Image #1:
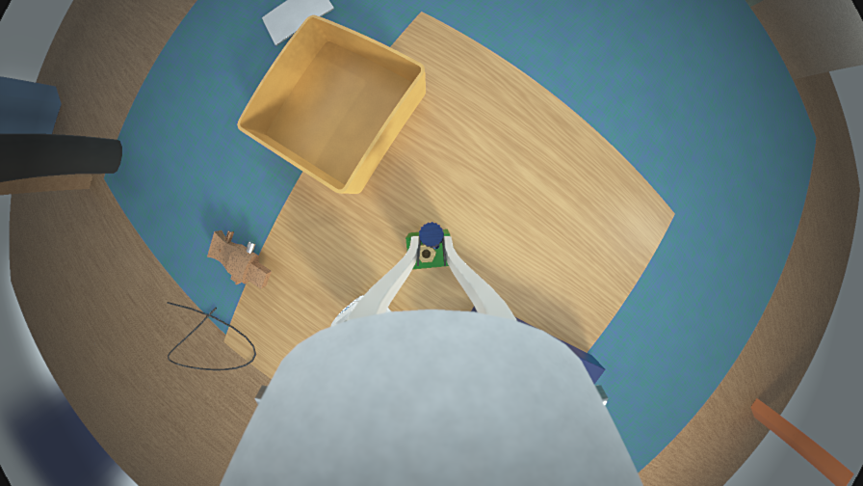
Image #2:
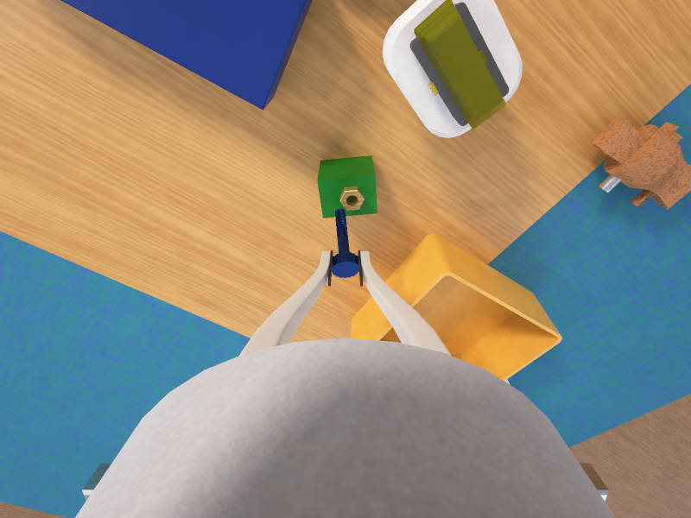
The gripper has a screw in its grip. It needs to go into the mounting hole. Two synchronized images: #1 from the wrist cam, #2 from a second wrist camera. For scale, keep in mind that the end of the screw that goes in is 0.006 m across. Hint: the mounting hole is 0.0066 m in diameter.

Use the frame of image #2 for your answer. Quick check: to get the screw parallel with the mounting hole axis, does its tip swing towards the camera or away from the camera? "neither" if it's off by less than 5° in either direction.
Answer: Away
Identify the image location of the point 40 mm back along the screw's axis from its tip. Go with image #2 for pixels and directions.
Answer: (345, 269)
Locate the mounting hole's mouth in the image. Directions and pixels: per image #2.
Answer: (352, 200)
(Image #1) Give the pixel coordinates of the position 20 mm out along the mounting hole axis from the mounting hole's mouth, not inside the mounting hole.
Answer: (425, 259)
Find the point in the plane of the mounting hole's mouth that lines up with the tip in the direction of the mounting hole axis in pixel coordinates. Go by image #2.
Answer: (340, 211)
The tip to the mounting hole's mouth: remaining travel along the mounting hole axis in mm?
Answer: 1.0 mm
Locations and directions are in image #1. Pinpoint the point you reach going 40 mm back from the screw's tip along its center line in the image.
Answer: (431, 234)
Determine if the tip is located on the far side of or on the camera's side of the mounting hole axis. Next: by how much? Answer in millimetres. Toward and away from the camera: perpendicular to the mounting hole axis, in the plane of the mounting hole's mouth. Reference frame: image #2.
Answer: Far side, 6.5 mm
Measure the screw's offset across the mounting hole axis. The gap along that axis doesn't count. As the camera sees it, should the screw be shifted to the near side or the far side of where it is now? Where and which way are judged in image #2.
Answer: the near side
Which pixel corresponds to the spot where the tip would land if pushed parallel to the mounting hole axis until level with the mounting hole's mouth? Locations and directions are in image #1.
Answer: (435, 244)
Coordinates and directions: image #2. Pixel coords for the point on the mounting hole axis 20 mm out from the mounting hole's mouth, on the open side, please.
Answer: (352, 217)
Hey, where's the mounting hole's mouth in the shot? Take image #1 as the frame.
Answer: (426, 253)
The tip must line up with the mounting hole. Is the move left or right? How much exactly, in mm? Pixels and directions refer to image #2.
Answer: Right, 6.8 mm
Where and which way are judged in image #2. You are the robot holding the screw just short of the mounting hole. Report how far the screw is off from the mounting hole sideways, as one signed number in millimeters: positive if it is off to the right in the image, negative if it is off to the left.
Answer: -6.8 mm
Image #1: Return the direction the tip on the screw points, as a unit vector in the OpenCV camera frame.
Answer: [0.08, 0.16, 0.98]
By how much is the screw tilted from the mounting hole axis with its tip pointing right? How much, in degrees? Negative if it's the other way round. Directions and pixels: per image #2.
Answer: -4
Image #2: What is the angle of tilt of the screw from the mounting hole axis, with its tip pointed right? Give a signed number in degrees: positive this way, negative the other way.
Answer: -4
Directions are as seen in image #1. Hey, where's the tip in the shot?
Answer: (435, 245)
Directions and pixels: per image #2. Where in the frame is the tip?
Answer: (340, 211)
